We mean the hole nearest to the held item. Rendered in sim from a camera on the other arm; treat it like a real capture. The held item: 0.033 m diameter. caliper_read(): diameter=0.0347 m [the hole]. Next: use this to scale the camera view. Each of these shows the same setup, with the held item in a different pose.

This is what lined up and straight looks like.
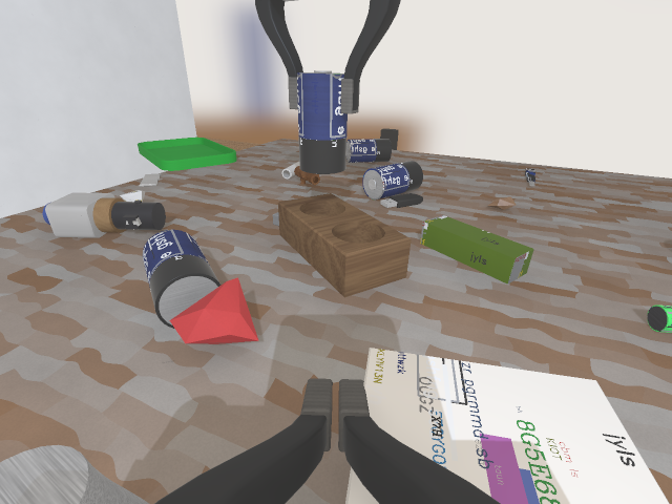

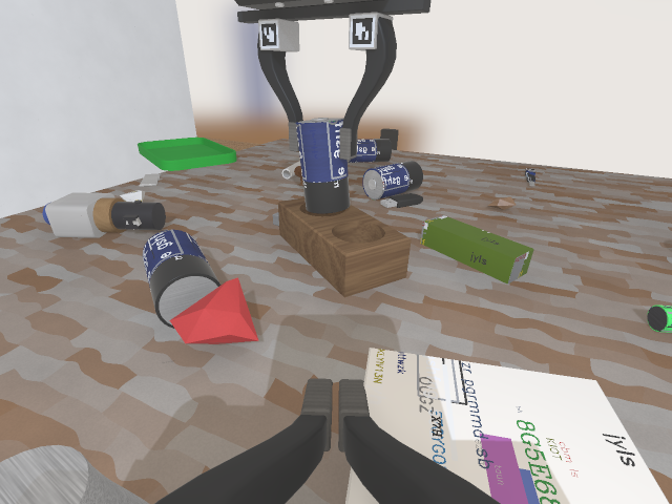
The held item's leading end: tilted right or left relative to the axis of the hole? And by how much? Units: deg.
Right, 6°
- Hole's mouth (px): (322, 208)
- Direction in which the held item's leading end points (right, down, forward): [0.08, 0.91, 0.41]

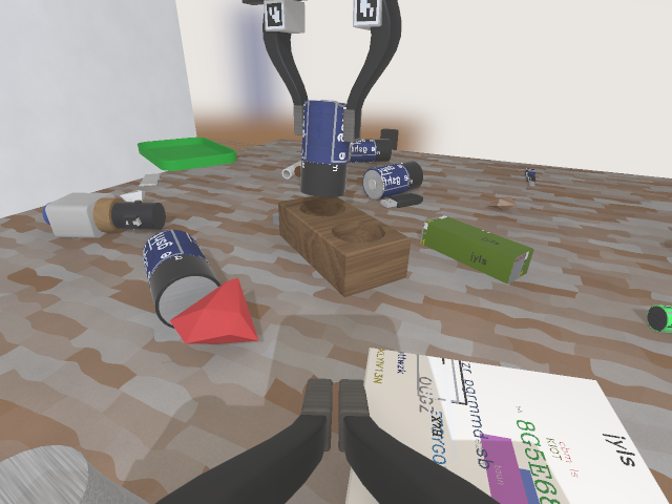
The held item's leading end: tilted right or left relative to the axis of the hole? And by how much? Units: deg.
Left, 4°
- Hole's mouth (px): (322, 208)
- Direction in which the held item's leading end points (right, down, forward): [-0.08, 0.94, 0.34]

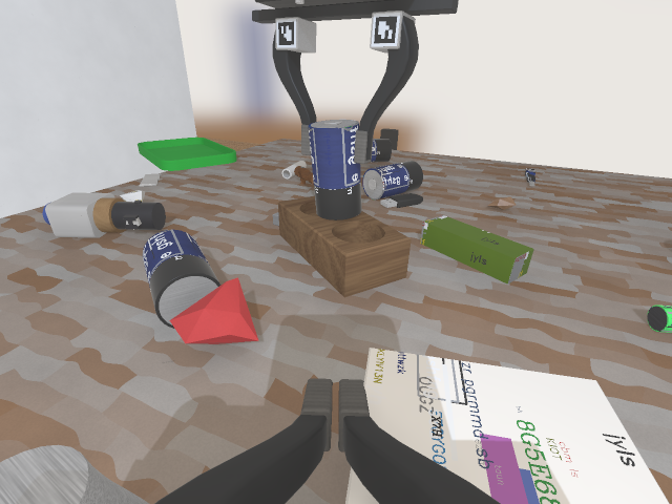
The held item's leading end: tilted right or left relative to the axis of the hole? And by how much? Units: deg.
Right, 5°
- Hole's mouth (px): (322, 208)
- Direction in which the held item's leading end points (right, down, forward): [0.06, 0.87, 0.49]

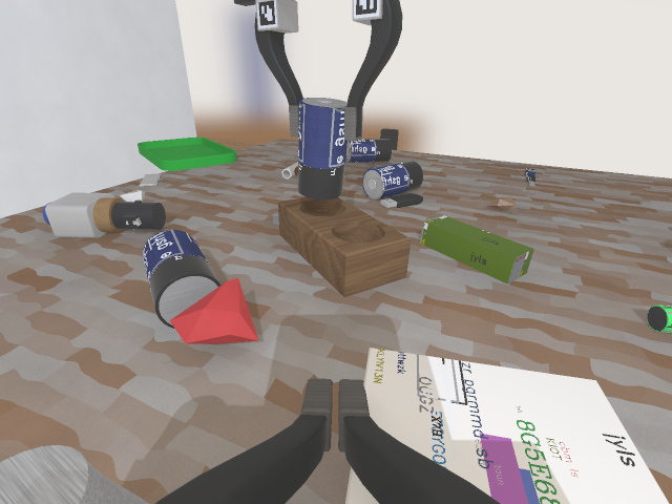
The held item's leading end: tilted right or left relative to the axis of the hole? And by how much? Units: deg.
Left, 3°
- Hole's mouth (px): (322, 208)
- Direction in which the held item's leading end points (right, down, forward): [-0.08, 0.84, 0.54]
